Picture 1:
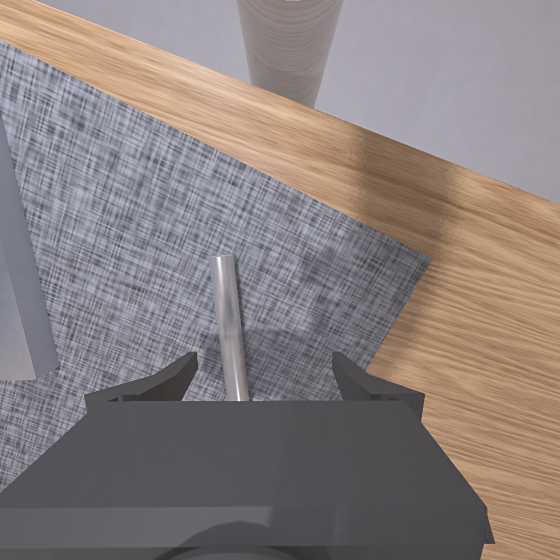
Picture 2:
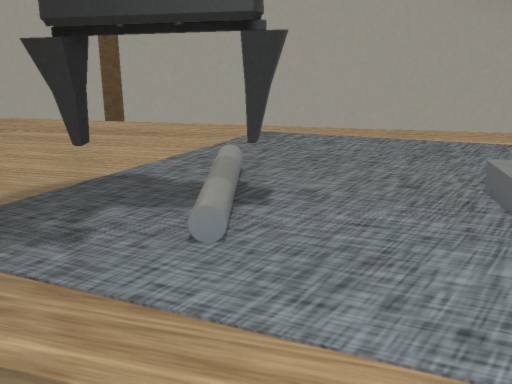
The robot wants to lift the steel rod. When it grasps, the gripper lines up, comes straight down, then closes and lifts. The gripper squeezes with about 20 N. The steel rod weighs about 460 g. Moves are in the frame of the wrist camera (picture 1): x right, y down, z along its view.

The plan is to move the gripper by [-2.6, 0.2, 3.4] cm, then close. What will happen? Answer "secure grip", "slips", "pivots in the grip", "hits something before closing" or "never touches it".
secure grip

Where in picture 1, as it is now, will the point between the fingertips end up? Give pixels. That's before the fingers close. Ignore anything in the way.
[239, 348]

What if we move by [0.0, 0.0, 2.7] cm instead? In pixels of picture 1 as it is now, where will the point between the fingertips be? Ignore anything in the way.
[267, 348]

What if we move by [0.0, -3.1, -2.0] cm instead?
[263, 325]

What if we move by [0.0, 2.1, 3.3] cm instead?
[267, 369]

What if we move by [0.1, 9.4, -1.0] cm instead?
[265, 494]

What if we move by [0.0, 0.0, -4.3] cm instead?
[259, 387]

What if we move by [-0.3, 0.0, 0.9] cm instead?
[262, 355]

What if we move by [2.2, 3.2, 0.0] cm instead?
[294, 401]
